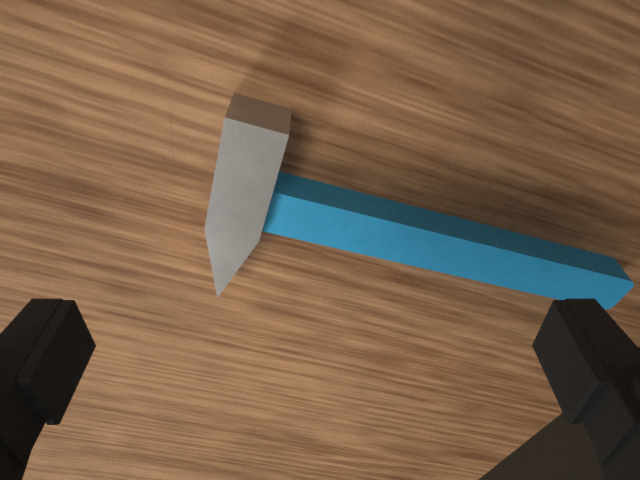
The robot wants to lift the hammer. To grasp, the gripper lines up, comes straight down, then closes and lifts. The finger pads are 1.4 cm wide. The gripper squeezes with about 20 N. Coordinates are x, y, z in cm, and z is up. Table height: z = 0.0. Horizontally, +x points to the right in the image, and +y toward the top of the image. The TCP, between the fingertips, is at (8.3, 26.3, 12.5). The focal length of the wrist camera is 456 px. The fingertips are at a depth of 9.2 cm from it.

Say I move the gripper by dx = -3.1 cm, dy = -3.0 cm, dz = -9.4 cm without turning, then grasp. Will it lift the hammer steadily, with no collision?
No.

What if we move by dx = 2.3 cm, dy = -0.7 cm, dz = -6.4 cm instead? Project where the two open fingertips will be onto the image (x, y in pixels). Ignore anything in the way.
(244, 183) and (530, 184)
